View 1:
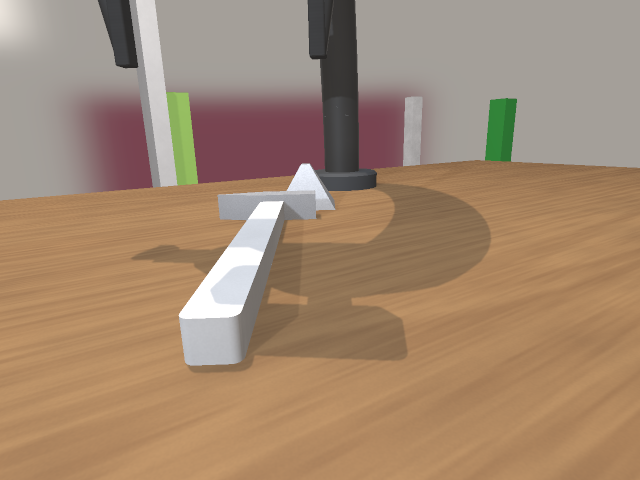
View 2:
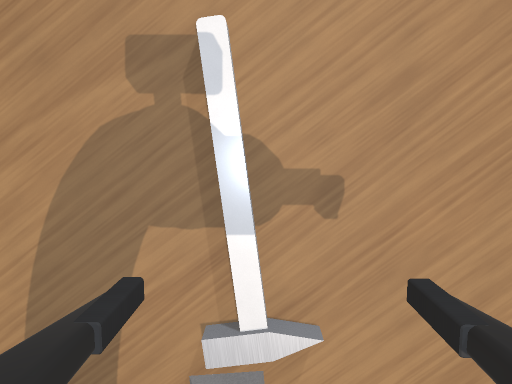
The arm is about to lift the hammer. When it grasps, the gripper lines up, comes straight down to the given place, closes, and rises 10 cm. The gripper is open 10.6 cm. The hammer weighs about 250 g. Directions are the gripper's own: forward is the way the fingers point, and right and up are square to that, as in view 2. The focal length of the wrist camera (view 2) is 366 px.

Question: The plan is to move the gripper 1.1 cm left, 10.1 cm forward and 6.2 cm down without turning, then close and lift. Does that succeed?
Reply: Yes.

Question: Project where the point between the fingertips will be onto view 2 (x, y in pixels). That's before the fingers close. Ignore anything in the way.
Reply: (253, 321)

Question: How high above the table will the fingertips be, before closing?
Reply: 0.8 cm

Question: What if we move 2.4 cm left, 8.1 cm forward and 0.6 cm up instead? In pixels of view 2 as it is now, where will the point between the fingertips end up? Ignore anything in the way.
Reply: (231, 231)

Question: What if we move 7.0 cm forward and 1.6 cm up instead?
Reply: (270, 219)
